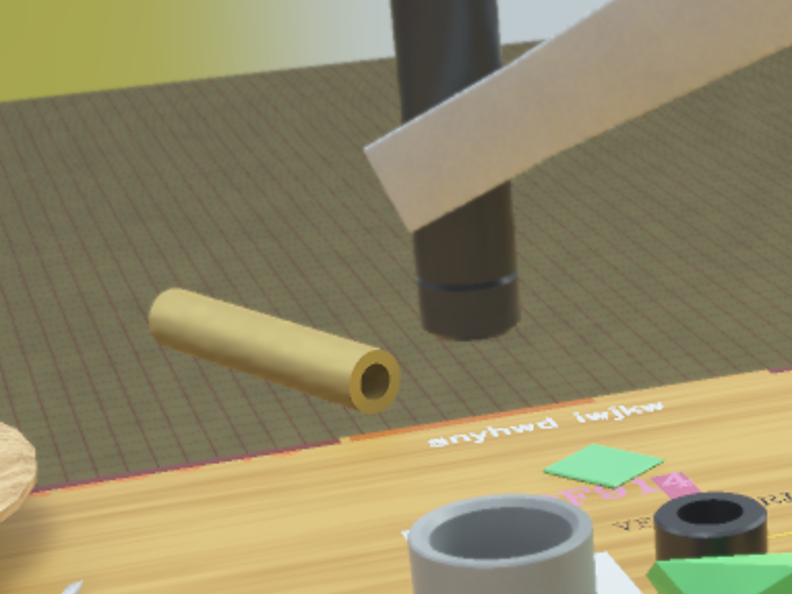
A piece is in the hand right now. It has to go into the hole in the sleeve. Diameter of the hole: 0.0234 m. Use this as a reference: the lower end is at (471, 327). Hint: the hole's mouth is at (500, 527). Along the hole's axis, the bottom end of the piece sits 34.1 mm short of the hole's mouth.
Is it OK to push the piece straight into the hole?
Yes. It's lined up and straight, so push it straight in.
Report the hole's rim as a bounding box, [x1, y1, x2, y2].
[428, 500, 571, 556]
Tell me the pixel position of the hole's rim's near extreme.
(502, 556)
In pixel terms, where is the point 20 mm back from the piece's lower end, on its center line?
(460, 199)
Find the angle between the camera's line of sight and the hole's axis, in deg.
68
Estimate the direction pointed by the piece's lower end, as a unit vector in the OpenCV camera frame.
[0.04, 0.89, 0.46]
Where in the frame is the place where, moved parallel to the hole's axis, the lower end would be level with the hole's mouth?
(489, 531)
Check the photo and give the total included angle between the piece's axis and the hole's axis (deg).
0
